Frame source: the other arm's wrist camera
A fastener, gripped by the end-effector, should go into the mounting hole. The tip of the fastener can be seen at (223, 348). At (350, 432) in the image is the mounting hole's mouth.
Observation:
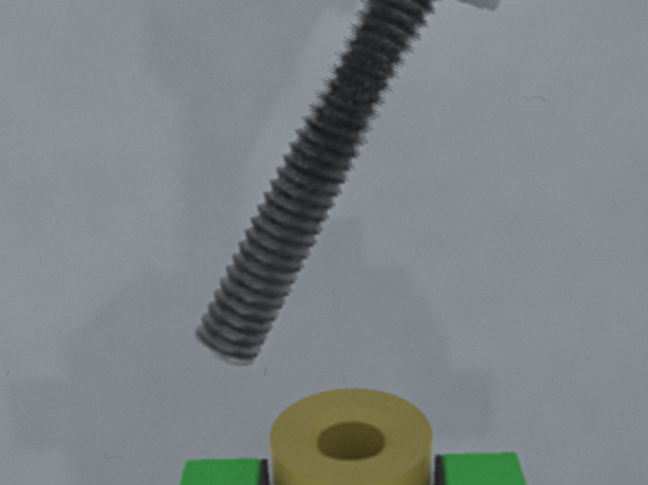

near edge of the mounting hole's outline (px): (354, 453)
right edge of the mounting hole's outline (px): (385, 429)
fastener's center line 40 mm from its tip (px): (384, 32)
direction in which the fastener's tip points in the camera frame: [-0.46, 0.88, 0.12]
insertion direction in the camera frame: [0.02, 0.95, 0.31]
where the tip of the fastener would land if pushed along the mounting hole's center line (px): (229, 434)
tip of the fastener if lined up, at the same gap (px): (349, 346)
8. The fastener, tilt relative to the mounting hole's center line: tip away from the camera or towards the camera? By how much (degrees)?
towards, 7°
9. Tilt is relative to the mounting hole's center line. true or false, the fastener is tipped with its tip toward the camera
true
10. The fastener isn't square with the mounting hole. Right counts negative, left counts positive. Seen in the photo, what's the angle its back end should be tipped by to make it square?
29°
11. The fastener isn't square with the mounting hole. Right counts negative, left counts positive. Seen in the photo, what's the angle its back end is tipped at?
-29°
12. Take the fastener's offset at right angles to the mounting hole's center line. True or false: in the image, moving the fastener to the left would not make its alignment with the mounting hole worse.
False
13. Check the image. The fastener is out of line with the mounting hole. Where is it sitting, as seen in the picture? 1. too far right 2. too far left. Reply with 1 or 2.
2
